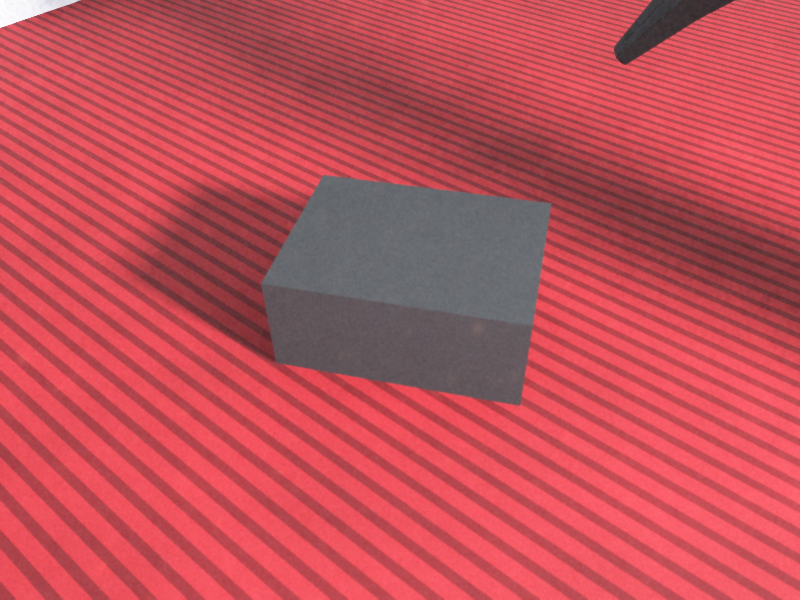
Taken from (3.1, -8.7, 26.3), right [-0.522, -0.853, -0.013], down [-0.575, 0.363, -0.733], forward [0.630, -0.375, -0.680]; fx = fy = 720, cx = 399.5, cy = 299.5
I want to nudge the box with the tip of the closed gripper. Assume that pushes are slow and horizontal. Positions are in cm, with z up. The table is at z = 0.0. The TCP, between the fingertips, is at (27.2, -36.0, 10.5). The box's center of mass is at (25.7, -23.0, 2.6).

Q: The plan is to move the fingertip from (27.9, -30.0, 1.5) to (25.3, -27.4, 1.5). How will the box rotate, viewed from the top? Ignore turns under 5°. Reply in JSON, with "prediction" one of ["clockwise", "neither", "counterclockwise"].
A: {"prediction": "clockwise"}
